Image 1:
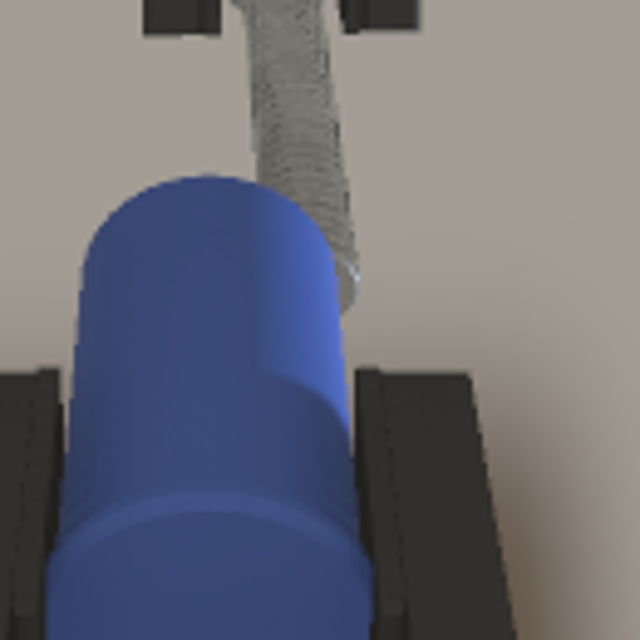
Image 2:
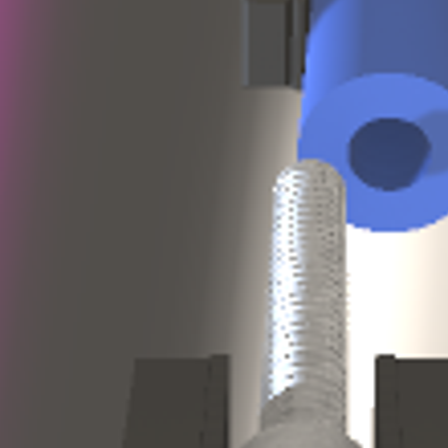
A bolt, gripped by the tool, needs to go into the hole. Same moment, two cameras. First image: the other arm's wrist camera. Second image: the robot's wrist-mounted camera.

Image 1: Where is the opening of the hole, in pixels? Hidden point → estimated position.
[208, 284]

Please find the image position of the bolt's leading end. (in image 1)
[313, 290]

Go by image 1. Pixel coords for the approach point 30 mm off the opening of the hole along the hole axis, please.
[208, 86]

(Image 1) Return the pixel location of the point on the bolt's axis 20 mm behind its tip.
[297, 141]

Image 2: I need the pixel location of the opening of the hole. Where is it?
[389, 154]

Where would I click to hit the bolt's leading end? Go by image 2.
[310, 189]

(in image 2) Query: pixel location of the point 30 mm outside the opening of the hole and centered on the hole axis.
[388, 325]

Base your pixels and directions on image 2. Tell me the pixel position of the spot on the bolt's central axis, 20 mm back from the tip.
[307, 291]

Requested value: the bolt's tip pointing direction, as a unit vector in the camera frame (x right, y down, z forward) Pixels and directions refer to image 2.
[-0.02, -0.29, 0.96]

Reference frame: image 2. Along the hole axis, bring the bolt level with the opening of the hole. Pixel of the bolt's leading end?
[311, 173]

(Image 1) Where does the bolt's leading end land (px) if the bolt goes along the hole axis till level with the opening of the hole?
[315, 314]

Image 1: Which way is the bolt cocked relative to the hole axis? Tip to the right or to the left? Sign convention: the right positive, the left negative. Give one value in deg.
1

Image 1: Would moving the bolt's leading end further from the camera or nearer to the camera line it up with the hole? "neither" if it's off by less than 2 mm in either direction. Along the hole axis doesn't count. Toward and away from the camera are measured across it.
nearer

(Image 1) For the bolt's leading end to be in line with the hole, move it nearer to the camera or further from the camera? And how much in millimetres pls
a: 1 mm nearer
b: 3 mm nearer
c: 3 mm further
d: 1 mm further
b

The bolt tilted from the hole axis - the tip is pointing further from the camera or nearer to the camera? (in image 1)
further

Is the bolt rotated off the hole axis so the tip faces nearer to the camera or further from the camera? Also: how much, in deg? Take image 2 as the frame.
4° further

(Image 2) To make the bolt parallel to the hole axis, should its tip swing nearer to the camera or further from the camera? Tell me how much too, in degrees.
4° nearer
